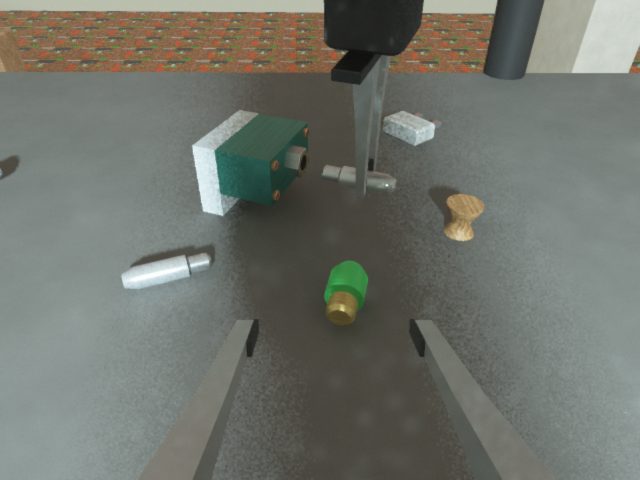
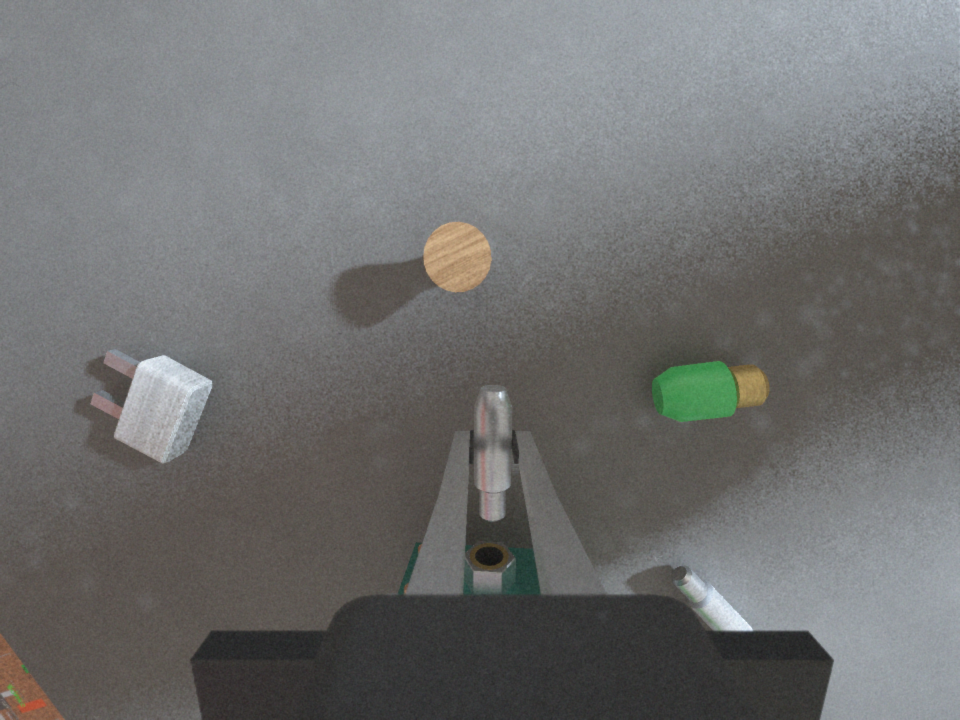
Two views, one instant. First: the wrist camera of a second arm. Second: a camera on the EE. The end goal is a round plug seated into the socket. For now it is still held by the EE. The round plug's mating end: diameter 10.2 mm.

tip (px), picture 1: x=323, y=171
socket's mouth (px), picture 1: x=303, y=162
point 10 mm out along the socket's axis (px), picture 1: x=317, y=165
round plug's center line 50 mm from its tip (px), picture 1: x=395, y=186
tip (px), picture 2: x=492, y=516
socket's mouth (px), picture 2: x=489, y=555
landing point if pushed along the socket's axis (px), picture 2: x=492, y=549
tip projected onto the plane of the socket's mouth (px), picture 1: x=303, y=168
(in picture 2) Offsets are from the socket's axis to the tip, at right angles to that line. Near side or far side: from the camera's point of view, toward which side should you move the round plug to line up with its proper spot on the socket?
Near side
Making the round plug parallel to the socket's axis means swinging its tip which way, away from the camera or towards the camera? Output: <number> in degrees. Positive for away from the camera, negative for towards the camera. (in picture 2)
0
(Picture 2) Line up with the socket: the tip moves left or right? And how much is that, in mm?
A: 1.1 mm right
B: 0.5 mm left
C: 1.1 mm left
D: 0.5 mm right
C
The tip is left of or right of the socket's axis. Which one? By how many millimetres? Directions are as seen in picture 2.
right, 1.1 mm
